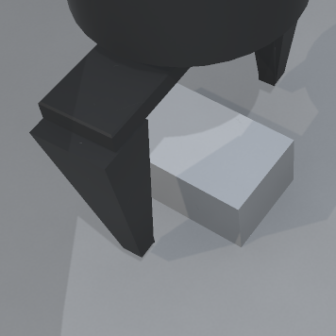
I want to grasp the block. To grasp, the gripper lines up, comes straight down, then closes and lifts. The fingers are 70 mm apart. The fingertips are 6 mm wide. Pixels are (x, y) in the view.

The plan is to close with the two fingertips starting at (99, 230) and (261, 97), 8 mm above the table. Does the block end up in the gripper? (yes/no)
yes
